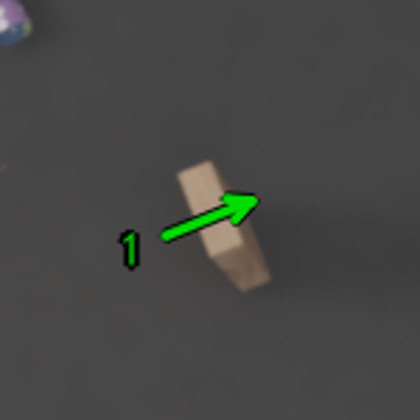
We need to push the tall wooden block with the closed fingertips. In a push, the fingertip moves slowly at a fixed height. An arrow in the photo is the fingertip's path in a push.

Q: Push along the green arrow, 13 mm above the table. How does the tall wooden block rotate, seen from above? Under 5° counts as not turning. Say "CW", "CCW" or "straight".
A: CW

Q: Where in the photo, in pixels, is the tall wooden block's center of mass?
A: [227, 229]

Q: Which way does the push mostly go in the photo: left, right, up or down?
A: right

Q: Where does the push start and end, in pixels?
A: From [165, 235] to [251, 200]
